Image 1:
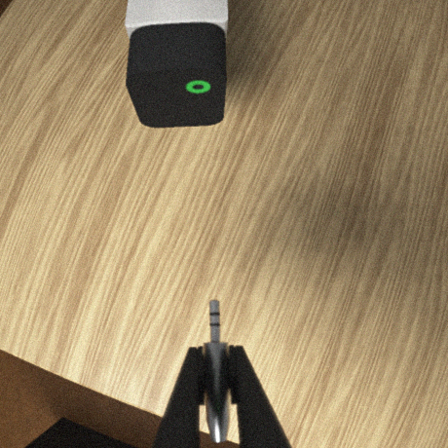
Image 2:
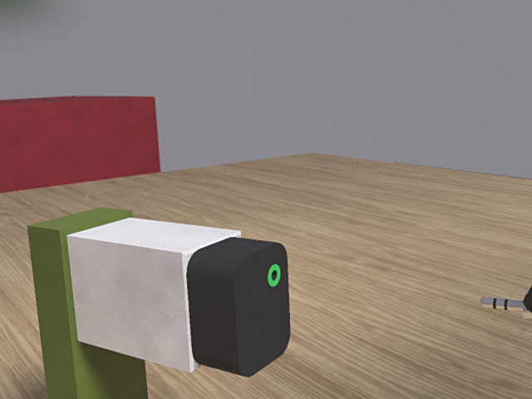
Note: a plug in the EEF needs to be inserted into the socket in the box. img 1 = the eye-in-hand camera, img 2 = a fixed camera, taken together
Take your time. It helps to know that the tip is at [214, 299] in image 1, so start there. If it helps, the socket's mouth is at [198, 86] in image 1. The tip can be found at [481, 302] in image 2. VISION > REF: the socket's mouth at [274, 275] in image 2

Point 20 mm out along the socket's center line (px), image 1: [198, 133]
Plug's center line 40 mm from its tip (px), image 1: [218, 419]
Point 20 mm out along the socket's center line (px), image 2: [318, 282]
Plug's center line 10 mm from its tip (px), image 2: [512, 305]
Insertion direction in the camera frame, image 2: [-0.83, -0.07, 0.56]
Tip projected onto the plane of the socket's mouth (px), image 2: [280, 270]
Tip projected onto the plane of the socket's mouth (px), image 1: [210, 85]

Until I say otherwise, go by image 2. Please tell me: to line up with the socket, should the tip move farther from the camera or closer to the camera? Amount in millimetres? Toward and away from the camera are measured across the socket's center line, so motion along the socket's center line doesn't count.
Closer, 3.9 mm

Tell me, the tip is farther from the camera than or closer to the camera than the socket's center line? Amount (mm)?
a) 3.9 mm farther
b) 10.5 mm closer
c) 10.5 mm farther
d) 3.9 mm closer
a

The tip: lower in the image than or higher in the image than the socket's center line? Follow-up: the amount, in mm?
Higher, 2.1 mm
